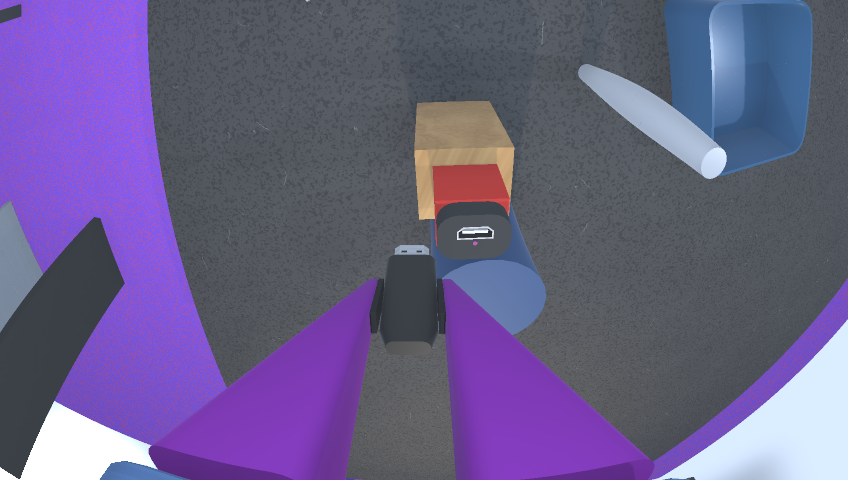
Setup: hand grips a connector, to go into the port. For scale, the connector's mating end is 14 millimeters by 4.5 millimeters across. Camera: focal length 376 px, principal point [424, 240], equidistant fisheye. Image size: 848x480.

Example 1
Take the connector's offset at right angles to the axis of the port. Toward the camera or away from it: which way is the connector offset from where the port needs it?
Away

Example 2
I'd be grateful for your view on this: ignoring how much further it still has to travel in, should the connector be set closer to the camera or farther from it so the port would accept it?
closer

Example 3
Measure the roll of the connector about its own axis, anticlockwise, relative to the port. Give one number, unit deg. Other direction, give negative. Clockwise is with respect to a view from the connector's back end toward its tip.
-3

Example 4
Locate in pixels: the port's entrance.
[475, 233]

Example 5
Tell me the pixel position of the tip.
[412, 249]

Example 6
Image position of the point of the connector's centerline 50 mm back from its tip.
[408, 346]

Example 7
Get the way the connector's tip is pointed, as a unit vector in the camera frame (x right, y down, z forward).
[0.00, -0.61, 0.79]

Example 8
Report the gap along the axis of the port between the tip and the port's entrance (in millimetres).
6.4 mm

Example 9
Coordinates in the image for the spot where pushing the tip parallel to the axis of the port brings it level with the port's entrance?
[412, 239]

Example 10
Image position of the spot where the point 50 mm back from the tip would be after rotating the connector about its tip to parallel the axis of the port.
[408, 346]

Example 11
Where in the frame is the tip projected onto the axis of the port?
[477, 242]

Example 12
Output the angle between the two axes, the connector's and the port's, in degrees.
0°
